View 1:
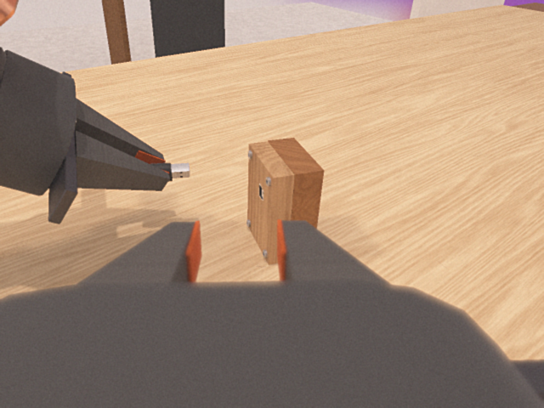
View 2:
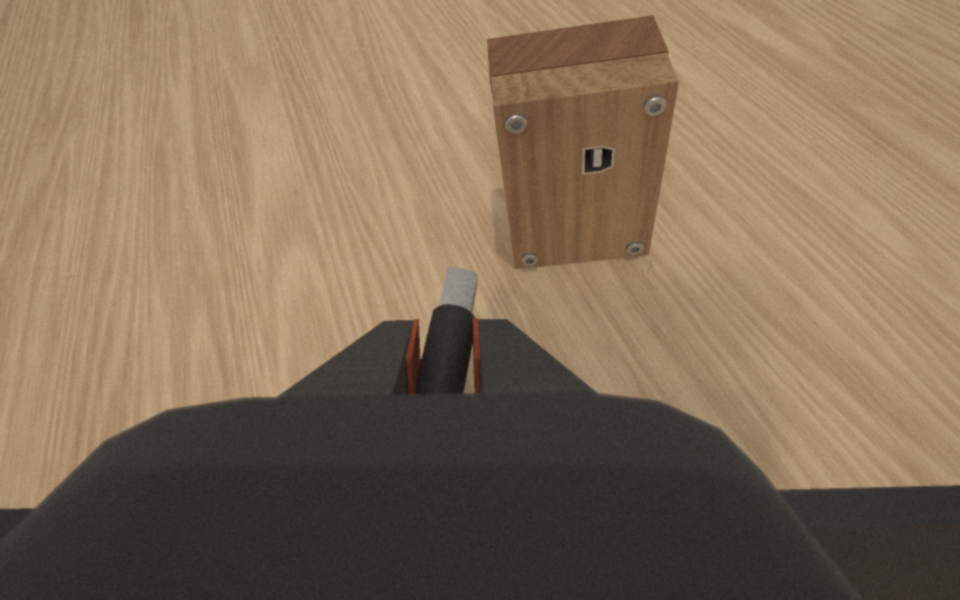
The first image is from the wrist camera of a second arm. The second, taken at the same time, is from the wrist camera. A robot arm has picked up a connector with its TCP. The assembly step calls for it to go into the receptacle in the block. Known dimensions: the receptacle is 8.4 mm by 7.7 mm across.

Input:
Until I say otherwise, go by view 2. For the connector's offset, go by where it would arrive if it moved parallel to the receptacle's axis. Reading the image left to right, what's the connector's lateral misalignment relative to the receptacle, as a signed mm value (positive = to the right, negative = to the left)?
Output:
-39.0 mm

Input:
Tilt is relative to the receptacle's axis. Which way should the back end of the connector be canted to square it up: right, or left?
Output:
It should be canted right.

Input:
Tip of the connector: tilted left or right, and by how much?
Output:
Right by 10°

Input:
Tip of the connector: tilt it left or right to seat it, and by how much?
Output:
Left by 10°

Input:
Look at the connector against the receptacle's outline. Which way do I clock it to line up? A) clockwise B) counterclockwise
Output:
B
